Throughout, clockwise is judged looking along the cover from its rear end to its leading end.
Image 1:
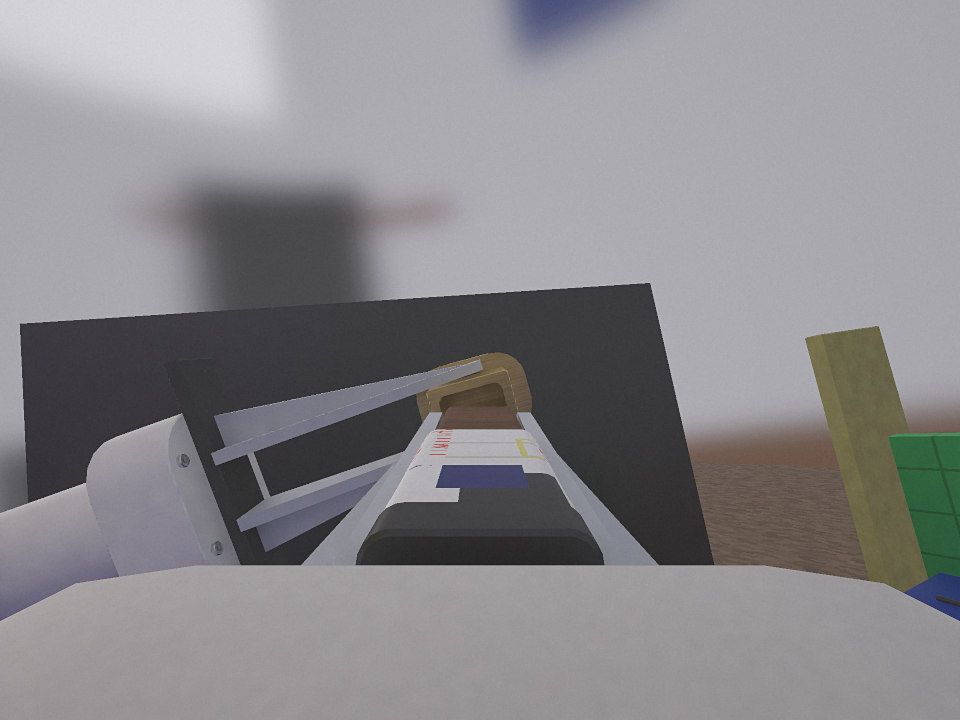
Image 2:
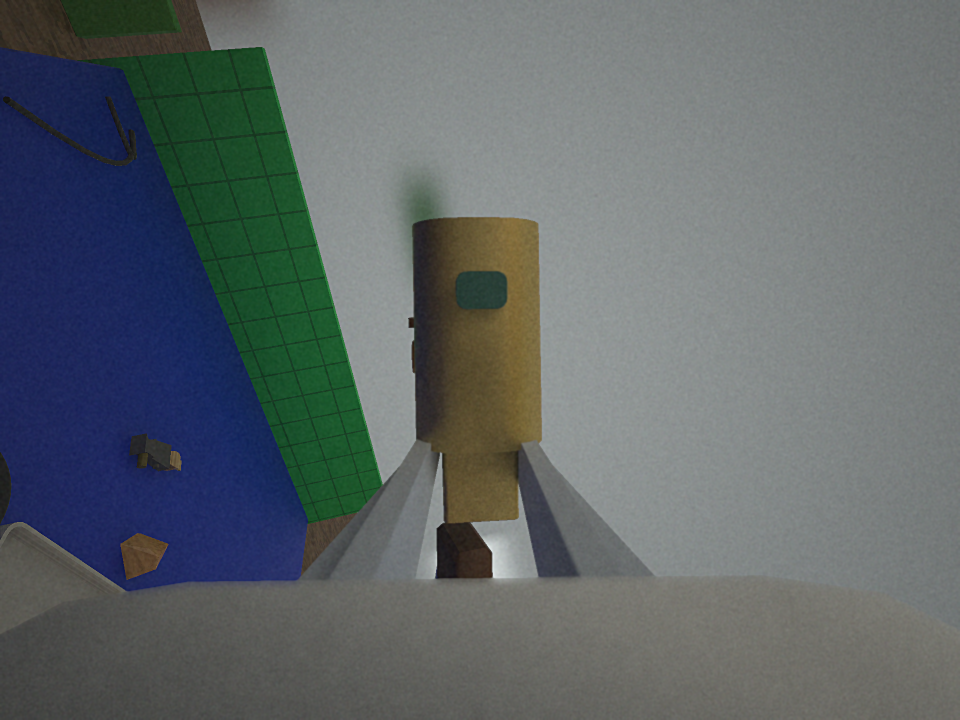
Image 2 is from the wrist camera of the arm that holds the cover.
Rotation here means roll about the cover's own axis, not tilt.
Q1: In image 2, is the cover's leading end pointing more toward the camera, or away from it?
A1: away
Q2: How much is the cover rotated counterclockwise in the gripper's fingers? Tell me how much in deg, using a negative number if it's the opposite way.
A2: 4.4
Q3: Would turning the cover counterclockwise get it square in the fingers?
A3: no
